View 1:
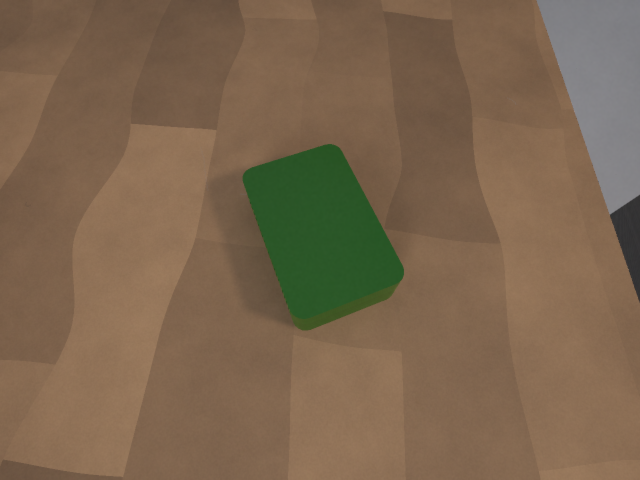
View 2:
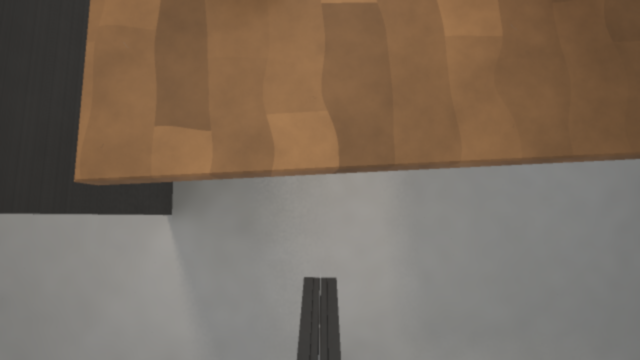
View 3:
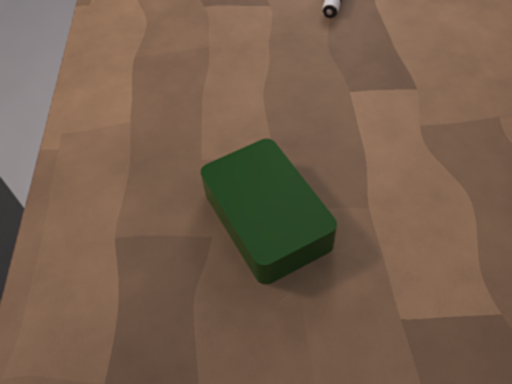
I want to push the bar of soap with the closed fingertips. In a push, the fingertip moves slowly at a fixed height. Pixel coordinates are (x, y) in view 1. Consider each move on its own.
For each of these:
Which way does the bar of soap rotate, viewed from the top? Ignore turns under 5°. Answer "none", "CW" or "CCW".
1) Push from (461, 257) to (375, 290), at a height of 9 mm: CW
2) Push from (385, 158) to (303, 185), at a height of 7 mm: CCW
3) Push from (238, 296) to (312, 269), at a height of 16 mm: CCW
